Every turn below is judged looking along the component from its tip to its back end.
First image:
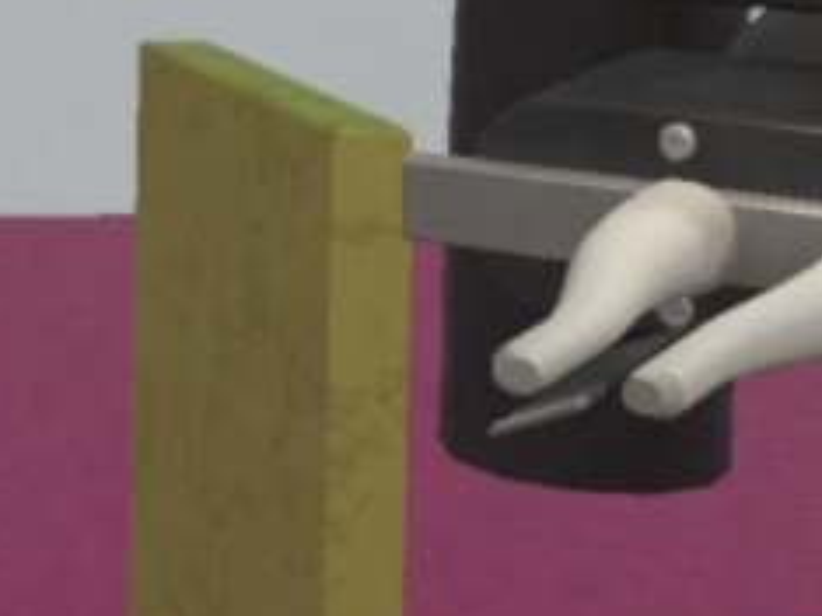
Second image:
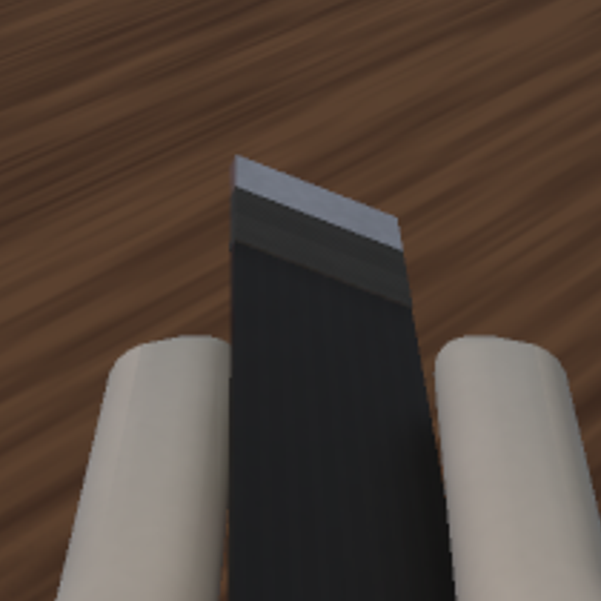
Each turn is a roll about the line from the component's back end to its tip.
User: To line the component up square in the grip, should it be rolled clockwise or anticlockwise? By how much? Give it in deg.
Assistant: clockwise, 25°
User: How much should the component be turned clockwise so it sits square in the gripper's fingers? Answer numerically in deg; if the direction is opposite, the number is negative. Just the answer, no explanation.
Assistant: 25
